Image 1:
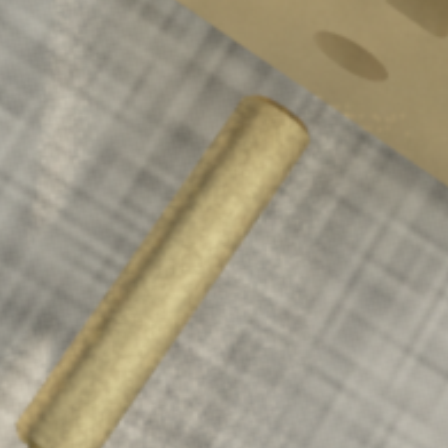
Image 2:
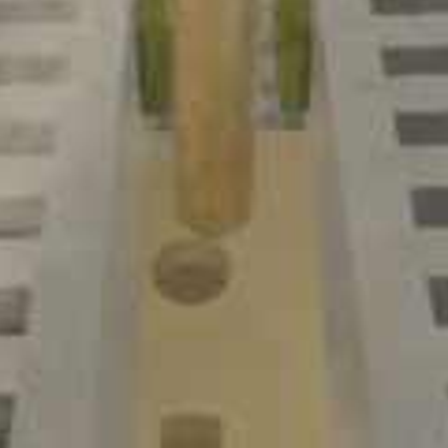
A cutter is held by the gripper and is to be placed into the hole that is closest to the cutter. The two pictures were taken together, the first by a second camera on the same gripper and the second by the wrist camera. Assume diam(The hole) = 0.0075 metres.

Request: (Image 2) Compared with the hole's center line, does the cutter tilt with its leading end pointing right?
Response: no

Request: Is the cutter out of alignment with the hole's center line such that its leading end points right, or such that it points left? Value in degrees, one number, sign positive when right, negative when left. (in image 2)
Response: -2

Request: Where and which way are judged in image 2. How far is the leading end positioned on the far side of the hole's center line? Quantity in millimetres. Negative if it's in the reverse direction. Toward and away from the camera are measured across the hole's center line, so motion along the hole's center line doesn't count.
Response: +1.3
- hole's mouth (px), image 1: [350, 56]
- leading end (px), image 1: [280, 114]
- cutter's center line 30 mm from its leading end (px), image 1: [85, 396]
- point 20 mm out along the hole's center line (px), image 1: [229, 244]
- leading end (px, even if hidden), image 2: [213, 209]
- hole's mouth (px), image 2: [190, 270]
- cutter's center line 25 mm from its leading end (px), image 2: [216, 28]
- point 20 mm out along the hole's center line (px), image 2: [184, 136]
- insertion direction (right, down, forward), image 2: [0.02, 0.76, 0.65]
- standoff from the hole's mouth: 7.5 mm
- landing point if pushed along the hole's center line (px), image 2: [214, 257]
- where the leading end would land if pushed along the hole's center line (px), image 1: [325, 45]

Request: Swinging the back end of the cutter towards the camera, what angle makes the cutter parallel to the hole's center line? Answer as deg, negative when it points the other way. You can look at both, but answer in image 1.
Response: -1
